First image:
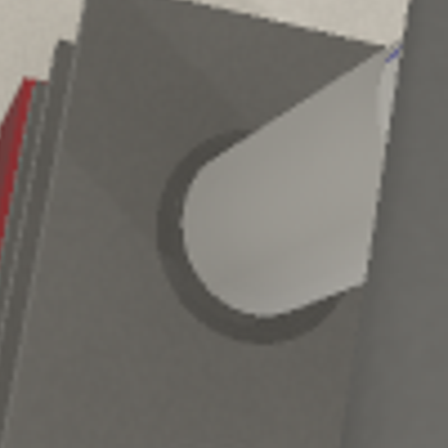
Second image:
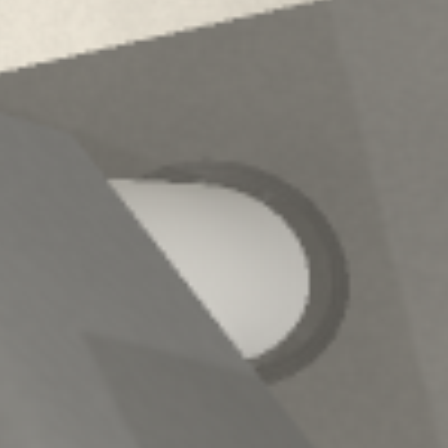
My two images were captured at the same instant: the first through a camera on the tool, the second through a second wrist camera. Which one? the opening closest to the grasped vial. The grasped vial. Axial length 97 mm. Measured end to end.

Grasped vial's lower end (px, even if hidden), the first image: (255, 231)
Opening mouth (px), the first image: (255, 234)
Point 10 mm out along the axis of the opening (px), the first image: (281, 216)
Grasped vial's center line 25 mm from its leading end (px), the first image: (355, 180)
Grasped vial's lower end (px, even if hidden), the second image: (206, 274)
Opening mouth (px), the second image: (214, 274)
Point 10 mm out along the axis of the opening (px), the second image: (160, 280)
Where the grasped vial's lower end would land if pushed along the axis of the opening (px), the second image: (210, 273)
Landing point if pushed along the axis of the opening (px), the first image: (253, 232)

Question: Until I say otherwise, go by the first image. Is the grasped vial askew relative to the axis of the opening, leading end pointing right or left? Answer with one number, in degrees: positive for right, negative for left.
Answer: -5.8

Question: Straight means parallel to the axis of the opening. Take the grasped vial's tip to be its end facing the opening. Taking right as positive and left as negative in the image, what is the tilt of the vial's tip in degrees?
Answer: -5.8°

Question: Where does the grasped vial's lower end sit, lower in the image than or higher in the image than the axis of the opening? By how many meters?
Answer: Higher, 0.0001 m

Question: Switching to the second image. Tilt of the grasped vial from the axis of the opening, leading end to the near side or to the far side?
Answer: Far side
